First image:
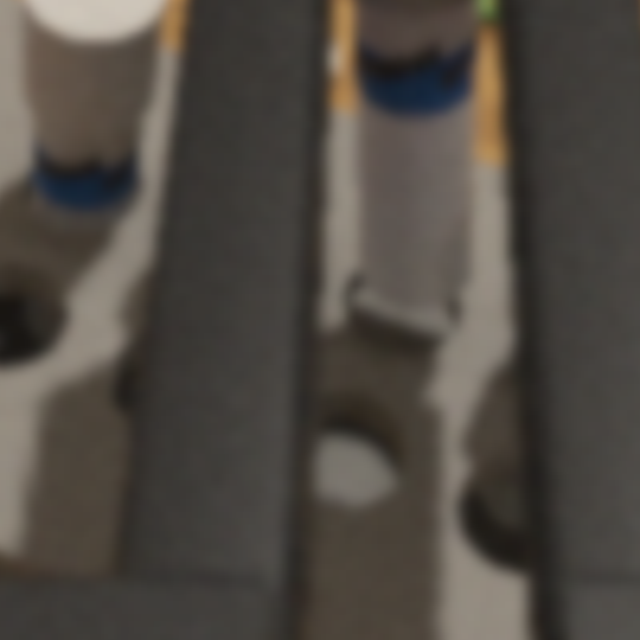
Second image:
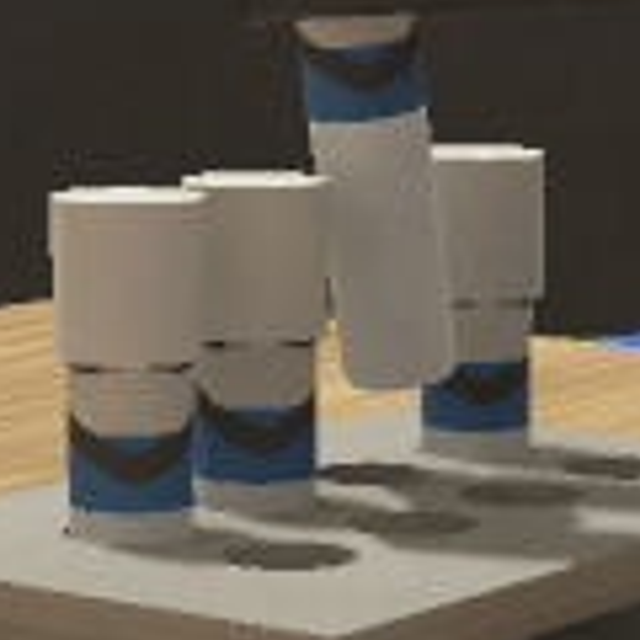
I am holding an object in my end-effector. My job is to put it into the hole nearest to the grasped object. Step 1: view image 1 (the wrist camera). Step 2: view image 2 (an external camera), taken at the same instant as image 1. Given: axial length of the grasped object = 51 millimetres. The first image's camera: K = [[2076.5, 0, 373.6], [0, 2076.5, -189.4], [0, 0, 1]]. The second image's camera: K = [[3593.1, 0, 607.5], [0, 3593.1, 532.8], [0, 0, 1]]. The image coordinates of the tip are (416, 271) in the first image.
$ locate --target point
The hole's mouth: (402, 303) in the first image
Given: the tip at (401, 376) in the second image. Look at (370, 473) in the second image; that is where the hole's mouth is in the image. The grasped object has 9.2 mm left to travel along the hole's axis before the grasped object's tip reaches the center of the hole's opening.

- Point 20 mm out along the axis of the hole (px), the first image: (433, 172)
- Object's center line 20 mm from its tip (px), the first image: (415, 115)
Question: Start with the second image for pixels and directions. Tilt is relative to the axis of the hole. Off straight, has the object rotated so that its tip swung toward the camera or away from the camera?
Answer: Away from the camera
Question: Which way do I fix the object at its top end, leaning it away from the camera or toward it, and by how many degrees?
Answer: Away from the camera, 6.4°
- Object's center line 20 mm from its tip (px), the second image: (373, 162)
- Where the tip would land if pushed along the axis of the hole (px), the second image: (401, 475)
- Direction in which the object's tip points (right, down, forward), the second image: [0.11, 0.94, 0.31]
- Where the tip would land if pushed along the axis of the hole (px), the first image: (403, 329)
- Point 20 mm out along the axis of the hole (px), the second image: (370, 257)
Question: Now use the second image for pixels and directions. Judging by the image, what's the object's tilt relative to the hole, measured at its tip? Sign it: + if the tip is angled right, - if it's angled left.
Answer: 7.2°
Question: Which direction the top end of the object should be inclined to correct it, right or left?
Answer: It should be inclined to the right.
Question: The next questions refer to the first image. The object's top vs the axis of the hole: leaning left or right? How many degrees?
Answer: 9.1° left
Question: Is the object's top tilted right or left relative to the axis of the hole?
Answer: Left
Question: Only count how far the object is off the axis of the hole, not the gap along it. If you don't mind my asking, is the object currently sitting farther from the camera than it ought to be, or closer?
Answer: closer
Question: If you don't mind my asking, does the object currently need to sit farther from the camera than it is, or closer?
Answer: farther
